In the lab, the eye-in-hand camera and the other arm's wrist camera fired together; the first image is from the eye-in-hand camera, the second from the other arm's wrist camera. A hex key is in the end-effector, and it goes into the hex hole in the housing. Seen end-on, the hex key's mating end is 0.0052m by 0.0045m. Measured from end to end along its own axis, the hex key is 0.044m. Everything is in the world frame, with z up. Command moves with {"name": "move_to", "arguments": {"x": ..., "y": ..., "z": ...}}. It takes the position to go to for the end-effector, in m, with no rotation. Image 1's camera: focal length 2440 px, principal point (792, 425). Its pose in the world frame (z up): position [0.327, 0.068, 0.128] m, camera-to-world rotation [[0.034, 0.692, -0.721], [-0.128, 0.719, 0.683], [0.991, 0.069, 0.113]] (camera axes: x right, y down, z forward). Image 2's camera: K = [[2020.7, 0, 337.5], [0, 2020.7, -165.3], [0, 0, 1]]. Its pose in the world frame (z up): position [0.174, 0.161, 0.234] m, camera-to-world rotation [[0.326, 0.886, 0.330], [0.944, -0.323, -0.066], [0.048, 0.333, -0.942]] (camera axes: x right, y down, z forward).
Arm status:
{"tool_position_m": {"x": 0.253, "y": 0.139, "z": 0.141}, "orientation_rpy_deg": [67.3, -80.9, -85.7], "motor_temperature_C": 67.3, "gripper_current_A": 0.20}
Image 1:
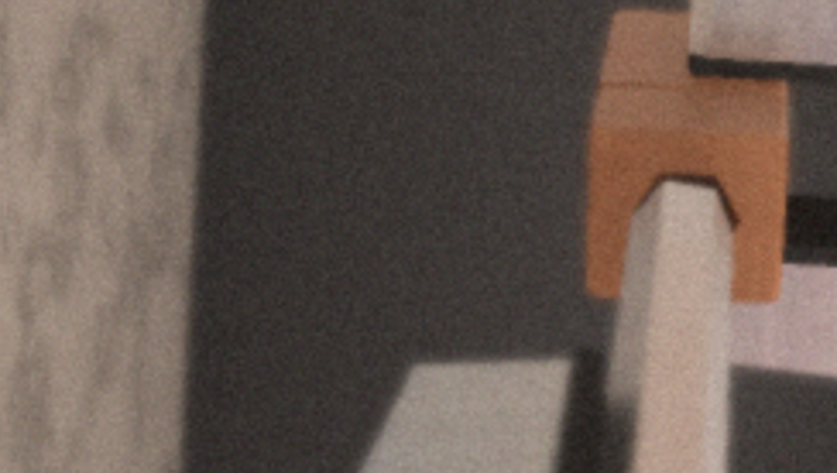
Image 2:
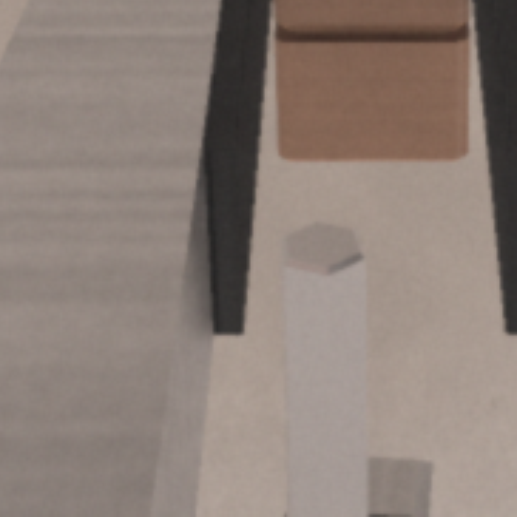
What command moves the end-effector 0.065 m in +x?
{"name": "move_to", "arguments": {"x": 0.318, "y": 0.139, "z": 0.141}}

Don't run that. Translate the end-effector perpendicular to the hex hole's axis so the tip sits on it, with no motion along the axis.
{"name": "move_to", "arguments": {"x": 0.254, "y": 0.142, "z": 0.141}}
